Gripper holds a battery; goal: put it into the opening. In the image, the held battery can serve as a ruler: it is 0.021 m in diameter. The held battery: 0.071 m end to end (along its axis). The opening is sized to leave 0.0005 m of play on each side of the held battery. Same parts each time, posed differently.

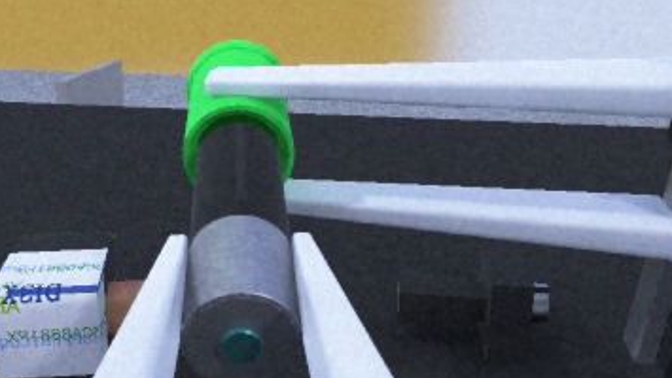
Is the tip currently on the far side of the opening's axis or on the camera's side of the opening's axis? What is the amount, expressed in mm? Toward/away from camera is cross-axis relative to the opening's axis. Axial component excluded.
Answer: 0 mm
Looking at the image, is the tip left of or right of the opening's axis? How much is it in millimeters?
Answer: 0 mm
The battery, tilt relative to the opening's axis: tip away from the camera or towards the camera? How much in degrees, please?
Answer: 0 degrees
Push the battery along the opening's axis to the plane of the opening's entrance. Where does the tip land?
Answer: [238, 157]
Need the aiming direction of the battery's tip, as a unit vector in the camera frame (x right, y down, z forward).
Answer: [-0.04, -0.46, 0.89]

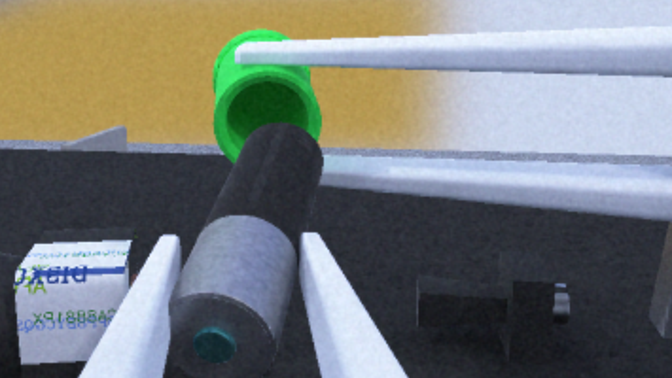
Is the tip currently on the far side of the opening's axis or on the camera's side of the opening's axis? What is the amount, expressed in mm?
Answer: 6 mm to the far side
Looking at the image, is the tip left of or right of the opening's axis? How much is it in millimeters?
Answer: 2 mm right
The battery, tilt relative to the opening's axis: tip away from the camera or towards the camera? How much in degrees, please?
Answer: 4 degrees towards
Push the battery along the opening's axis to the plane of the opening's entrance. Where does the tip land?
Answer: [279, 145]
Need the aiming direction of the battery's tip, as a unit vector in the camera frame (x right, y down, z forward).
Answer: [0.19, -0.46, 0.87]

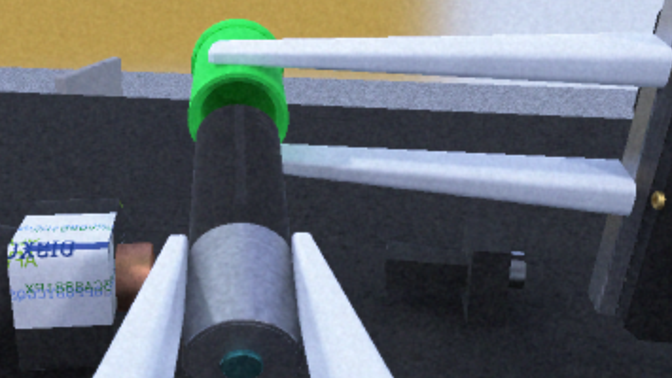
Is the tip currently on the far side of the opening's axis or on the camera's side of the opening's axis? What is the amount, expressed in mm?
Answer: 6 mm to the camera's side
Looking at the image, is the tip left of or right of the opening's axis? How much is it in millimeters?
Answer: 0 mm
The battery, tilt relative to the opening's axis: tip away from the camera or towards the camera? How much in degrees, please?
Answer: 8 degrees towards
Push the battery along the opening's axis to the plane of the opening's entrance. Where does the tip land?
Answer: [237, 101]
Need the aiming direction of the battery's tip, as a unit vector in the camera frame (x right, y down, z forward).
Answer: [-0.04, -0.58, 0.81]

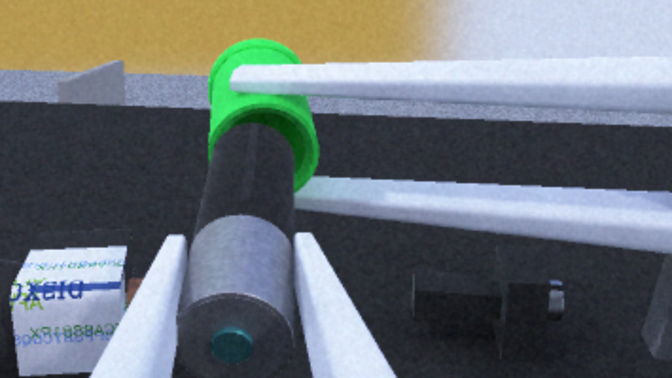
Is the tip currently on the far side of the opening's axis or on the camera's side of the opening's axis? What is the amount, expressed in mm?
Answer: 0 mm
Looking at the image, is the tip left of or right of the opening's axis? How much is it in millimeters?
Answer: 3 mm left
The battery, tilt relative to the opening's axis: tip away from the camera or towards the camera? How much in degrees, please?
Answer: 0 degrees
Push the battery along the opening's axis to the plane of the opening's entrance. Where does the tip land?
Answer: [252, 154]
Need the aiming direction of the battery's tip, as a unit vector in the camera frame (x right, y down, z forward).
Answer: [0.04, -0.46, 0.89]

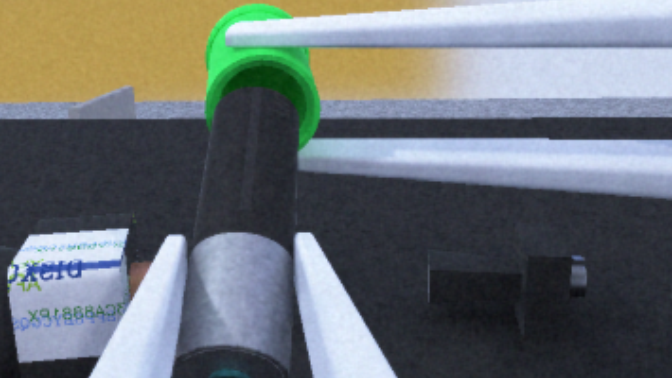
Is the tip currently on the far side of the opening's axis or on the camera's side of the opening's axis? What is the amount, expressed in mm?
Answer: 1 mm to the far side
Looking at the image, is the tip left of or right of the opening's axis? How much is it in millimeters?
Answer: 2 mm left
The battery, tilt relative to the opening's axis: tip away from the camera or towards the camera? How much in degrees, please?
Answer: 19 degrees towards
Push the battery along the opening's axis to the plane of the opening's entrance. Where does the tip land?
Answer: [256, 114]
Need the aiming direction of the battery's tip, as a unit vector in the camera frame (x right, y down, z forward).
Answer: [0.06, -0.70, 0.71]

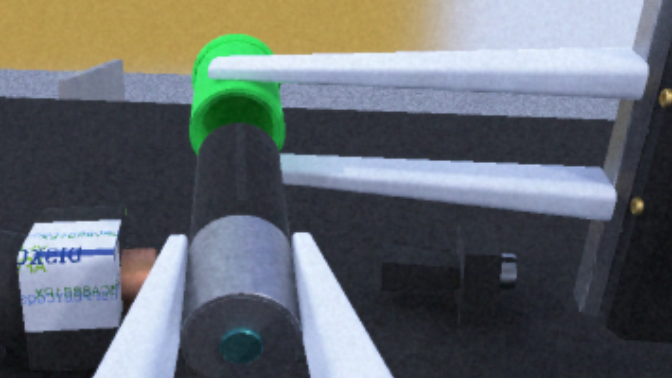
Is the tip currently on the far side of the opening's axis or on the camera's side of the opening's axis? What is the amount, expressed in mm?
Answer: 7 mm to the camera's side
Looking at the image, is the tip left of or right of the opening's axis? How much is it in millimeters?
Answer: 0 mm
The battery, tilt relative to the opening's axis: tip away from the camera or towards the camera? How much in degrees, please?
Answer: 0 degrees
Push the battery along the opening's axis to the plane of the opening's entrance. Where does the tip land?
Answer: [237, 110]
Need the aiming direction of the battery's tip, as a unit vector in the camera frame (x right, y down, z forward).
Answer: [-0.04, -0.46, 0.89]

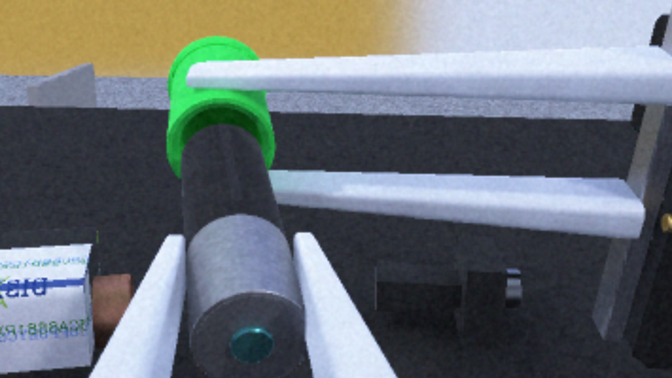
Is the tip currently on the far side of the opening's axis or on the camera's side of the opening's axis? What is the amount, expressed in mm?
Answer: 0 mm
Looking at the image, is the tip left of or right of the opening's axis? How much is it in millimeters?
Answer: 0 mm
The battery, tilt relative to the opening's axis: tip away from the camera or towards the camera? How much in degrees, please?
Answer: 0 degrees
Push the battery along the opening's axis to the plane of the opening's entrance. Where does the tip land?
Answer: [221, 147]
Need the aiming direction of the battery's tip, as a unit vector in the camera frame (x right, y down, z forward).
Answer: [-0.12, -0.45, 0.88]

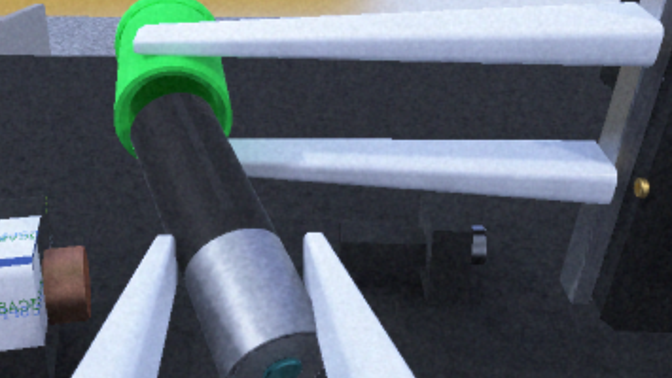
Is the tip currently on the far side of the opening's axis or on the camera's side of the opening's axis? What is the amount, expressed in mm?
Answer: 0 mm
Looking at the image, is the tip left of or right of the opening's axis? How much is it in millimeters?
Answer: 0 mm
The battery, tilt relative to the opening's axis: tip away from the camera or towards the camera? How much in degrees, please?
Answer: 12 degrees towards
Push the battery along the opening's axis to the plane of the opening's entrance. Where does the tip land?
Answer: [172, 121]
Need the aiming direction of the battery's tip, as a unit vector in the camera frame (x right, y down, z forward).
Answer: [-0.36, -0.65, 0.67]
